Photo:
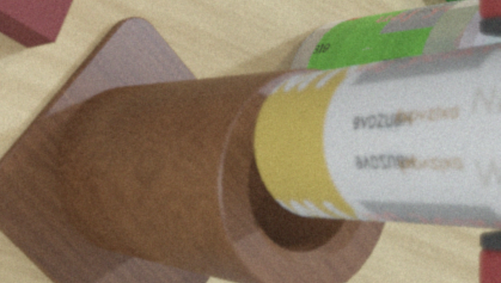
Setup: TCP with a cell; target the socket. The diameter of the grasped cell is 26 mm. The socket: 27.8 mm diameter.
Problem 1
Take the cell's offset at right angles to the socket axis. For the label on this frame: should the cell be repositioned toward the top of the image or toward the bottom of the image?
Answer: Bottom
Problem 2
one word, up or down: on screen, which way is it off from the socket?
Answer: up
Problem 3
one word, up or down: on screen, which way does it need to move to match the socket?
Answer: down
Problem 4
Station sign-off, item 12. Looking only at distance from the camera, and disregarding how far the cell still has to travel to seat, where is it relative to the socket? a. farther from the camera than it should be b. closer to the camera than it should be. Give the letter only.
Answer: b
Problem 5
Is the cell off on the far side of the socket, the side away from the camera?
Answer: No
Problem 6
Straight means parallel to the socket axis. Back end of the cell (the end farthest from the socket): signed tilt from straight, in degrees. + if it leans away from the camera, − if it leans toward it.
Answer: -3°
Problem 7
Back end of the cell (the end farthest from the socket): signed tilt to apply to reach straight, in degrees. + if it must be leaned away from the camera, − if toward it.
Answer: 3°
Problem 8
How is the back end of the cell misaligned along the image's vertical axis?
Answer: Tilted up
